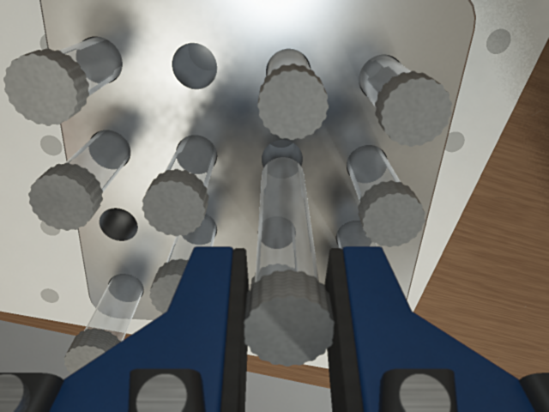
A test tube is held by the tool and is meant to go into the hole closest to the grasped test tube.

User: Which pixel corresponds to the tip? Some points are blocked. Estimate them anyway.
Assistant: (282, 175)
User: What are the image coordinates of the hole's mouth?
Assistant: (282, 159)
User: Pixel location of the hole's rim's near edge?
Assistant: (281, 140)
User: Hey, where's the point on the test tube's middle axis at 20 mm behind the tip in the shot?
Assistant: (284, 222)
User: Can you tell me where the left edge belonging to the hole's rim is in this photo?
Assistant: (261, 160)
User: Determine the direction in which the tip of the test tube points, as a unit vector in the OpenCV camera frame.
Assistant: [0.00, -0.46, 0.89]
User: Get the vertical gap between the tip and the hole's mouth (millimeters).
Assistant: 8.5
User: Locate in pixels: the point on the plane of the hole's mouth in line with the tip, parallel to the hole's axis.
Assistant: (282, 159)
